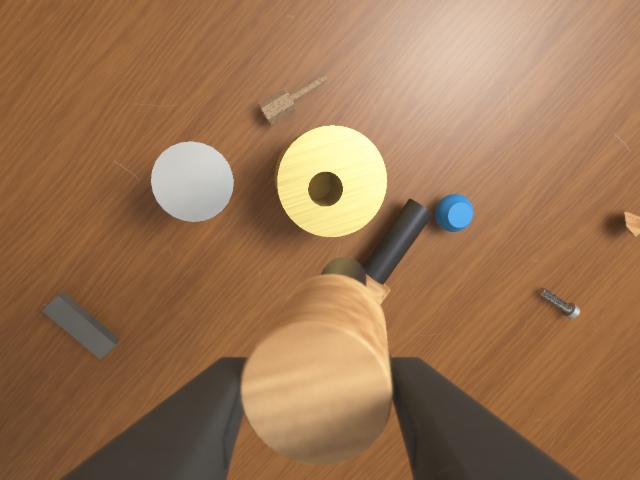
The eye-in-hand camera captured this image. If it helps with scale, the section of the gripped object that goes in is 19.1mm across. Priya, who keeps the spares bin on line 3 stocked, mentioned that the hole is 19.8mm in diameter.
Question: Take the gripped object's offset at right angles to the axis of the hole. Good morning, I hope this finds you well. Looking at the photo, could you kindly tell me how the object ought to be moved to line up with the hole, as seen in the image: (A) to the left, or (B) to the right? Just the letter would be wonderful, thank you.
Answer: B
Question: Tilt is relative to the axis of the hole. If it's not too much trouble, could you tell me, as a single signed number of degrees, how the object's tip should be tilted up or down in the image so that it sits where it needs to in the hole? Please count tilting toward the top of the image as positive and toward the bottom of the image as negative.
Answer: +3°
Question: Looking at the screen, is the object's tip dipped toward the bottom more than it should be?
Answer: Yes
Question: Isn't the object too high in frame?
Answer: No
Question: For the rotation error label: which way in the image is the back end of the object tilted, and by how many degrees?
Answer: Left, 14°
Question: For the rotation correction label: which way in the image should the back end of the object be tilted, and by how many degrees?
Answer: Right, 14°
